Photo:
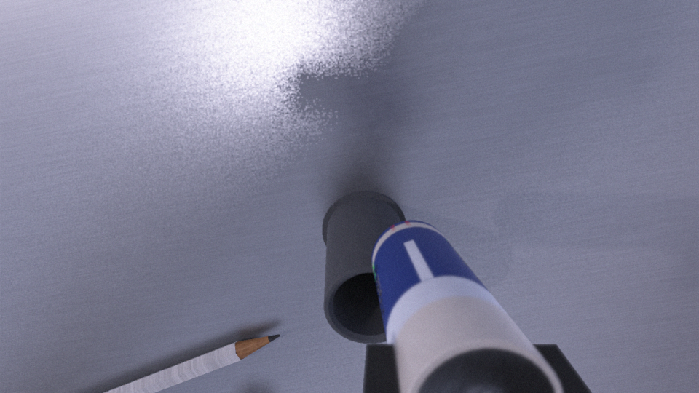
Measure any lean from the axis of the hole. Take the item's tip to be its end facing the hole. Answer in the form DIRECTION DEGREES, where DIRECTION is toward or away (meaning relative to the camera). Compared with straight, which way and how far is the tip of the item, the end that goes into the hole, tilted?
away 15
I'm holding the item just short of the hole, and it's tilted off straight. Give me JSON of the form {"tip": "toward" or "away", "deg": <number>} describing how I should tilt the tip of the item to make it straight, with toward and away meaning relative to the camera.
{"tip": "toward", "deg": 15}
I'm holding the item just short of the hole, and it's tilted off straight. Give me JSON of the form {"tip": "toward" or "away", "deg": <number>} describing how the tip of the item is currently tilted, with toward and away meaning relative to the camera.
{"tip": "away", "deg": 15}
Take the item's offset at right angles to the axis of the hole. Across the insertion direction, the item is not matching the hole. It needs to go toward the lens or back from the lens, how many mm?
Back from the lens, 18 mm.
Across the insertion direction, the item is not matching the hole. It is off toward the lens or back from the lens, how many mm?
Toward the lens, 18 mm.
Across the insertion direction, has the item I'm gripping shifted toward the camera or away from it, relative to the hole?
It has shifted toward the camera.
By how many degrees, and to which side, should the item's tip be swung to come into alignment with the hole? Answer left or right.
2 degrees, right
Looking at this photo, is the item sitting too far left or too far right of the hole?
It's sitting too far right.
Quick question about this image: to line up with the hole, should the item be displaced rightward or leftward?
It should be displaced leftward.
